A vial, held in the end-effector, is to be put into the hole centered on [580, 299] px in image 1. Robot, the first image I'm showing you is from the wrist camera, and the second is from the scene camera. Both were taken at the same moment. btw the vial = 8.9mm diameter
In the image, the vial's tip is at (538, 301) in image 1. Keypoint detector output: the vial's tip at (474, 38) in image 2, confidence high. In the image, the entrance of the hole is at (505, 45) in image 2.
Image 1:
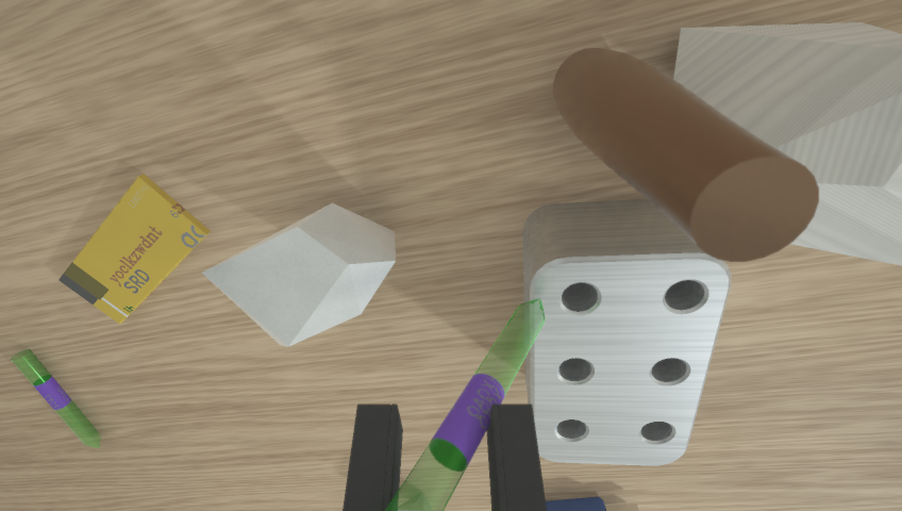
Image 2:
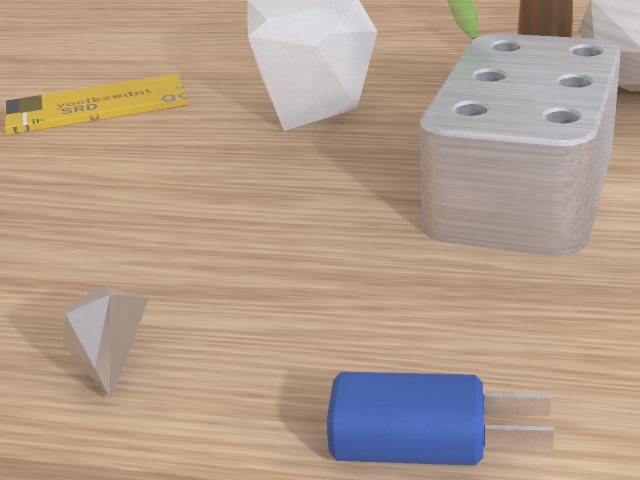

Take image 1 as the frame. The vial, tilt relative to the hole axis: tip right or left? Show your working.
Tip at (538, 301)
50 mm back along its center line: (469, 418)
If it were straight, that would be at (558, 440)
The difference has a component of 83.1 px left
At about 4.55 px/mm, that's 83.1 / 4.55 = 18.3 mm
Its back end leans asin(18.3 / 50) = 21° that way, so its tip points right
=> Right
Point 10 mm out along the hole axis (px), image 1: (585, 319)
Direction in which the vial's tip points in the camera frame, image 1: [0.48, -0.43, 0.76]
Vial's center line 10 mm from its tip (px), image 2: (465, 15)
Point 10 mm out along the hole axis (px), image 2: (506, 21)
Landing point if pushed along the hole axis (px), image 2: (474, 43)
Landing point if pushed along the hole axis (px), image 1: (538, 297)
